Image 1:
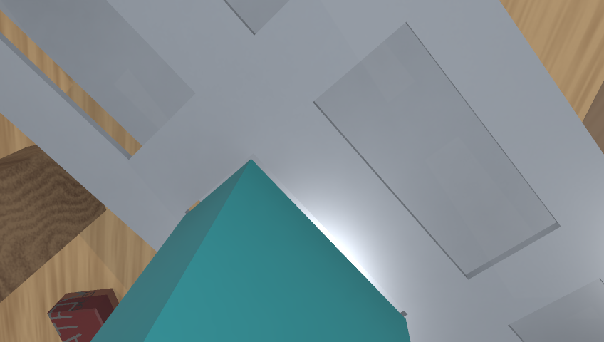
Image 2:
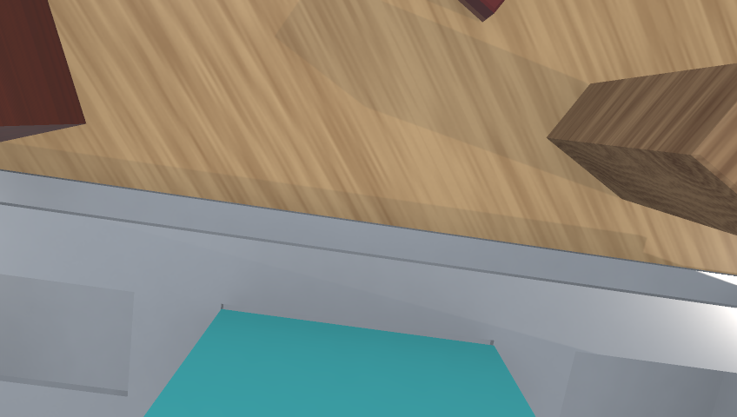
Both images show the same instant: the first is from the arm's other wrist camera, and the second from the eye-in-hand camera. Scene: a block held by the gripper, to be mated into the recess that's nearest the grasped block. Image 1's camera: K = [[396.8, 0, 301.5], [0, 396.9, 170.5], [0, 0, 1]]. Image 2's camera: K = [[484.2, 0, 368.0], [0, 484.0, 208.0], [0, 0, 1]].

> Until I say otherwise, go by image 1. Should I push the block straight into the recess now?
Yes. It's lined up and straight, so slide it straight in.
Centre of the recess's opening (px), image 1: (299, 264)
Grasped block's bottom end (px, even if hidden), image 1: (298, 267)
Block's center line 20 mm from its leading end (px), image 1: (288, 331)
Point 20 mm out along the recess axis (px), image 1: (289, 326)
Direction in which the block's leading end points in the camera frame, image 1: [0.09, -0.38, 0.92]
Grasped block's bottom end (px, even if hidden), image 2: (351, 376)
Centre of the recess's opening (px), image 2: (351, 374)
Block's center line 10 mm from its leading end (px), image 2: (350, 405)
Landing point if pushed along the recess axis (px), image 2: (351, 373)
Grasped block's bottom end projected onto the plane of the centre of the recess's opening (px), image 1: (298, 264)

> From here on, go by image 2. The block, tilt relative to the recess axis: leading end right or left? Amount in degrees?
0°
